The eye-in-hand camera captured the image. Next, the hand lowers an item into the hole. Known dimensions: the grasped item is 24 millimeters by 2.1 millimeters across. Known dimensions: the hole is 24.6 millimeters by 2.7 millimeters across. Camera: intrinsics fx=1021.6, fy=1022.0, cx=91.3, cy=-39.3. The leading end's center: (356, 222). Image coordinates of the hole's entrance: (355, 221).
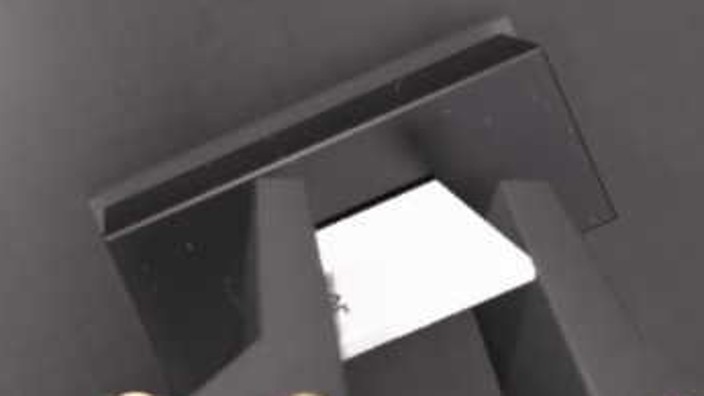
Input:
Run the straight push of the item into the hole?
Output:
Yes. It's lined up and straight, so guide it straight in.
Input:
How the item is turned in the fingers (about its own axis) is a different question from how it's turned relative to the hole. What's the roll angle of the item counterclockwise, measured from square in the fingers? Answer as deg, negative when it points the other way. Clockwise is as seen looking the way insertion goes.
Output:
25
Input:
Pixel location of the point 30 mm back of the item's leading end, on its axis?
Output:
(422, 306)
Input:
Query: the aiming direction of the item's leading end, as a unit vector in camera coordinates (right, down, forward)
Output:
[0.02, -0.04, 1.00]
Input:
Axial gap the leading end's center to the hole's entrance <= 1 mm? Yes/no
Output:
yes
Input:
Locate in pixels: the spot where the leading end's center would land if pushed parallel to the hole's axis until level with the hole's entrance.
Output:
(356, 222)
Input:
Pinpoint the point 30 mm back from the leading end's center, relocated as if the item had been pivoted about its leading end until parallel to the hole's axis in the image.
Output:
(422, 306)
